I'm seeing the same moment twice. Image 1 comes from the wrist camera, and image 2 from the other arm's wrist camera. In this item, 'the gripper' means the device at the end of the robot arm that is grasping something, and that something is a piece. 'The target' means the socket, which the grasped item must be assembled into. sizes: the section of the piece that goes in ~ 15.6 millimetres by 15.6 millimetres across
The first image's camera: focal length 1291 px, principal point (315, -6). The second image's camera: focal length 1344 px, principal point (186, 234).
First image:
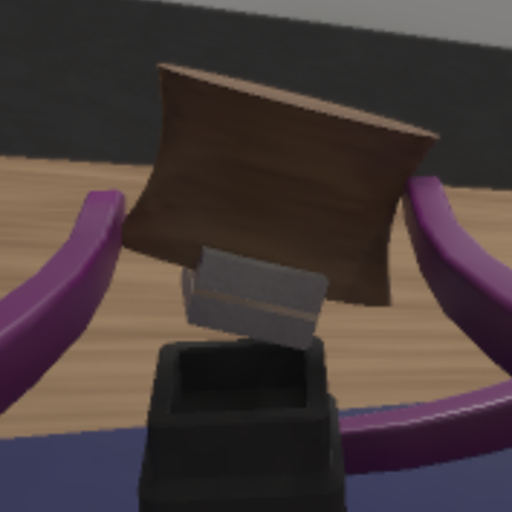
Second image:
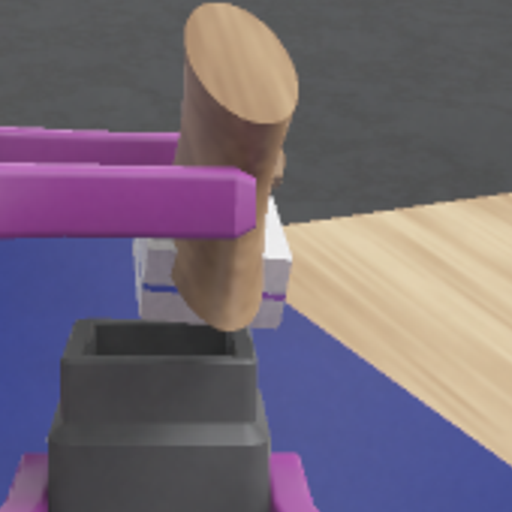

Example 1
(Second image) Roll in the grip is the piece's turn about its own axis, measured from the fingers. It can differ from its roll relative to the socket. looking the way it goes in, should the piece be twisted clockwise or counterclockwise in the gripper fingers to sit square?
clockwise
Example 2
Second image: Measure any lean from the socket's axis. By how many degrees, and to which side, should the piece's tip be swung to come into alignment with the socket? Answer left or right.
7 degrees, right
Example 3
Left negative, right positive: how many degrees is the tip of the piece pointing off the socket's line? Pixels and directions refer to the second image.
-7°
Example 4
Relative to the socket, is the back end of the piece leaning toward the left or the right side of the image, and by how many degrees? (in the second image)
Toward the right side, 7 degrees
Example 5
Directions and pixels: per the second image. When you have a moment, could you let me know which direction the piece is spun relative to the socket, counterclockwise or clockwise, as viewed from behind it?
Counterclockwise
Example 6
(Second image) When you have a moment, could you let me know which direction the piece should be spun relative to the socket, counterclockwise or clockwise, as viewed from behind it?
Clockwise
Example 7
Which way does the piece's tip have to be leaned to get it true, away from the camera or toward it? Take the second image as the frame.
Toward
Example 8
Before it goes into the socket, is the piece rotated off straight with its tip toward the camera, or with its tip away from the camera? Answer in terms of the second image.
It's rotated with its tip away from the camera.
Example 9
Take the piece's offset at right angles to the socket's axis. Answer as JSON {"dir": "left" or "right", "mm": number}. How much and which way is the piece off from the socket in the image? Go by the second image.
{"dir": "right", "mm": 4.8}
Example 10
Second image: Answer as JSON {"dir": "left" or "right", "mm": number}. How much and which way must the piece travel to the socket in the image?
{"dir": "left", "mm": 4.8}
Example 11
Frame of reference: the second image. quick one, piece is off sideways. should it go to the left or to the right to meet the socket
to the left
